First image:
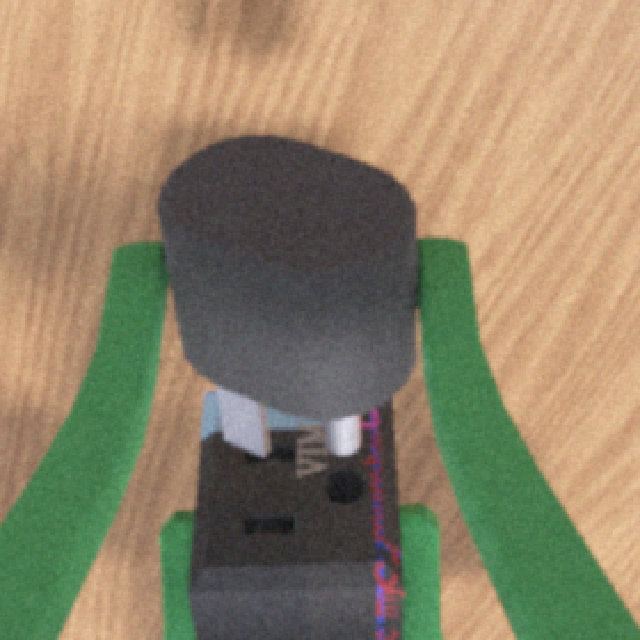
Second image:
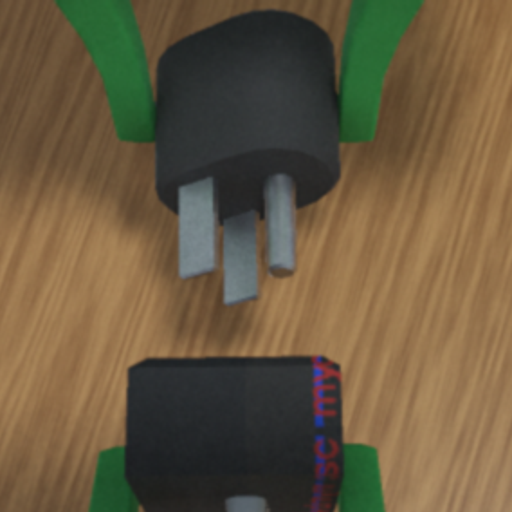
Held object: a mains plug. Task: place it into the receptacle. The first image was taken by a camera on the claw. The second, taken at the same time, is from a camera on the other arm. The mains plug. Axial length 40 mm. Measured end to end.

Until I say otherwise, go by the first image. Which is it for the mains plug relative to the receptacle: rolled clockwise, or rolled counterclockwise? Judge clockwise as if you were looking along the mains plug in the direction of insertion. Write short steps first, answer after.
Across its tip, its midline runs from x=253, y=405 to x=358, y=449
Matched to the receptacle, that would run from x=244, y=429 to x=365, y=424
So it's rolled about 30° clockwise
Answer: Clockwise
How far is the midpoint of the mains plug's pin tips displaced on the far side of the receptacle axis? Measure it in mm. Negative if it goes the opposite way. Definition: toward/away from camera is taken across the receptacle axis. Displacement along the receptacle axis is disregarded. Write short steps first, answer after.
The first image: tip at x=305, y=427, receptacle at x=304, y=486
The second image: tip at x=249, y=282, receptacle at x=245, y=387
Let g be the gap along the axis, d the offset away from the first image's camera, and s the offset to the right in the first image
s ≈ 0.7 mm
In the first image it looks 7.8 mm out along the axis: 0.61 g + 0.79 d = 7.8
In the second image it looks 16.3 mm out along the axis: 0.95 g - 0.33 d - 0.01 s = 16.3
Solving: g = 16.2 mm, d = -2.7 mm
Answer: -2.7
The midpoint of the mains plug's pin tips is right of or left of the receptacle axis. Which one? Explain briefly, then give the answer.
Tip at x=305, y=427, receptacle at x=304, y=486
Gap along the axis ≈ 16.3 mm
Pushed straight in, it lands at x=309, y=501
Its miss has a component of 4.6 px right
Scale that way ≈ 6.96 px/mm
Offset = 4.6 / 6.96 = 0.7 mm
Answer: Right
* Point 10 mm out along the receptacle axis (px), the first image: x=301, y=442
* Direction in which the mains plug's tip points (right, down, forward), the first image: [0.03, 0.74, 0.67]
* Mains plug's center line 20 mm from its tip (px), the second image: x=246, y=167
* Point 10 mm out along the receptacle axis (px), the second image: x=244, y=326
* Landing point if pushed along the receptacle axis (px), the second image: x=250, y=381
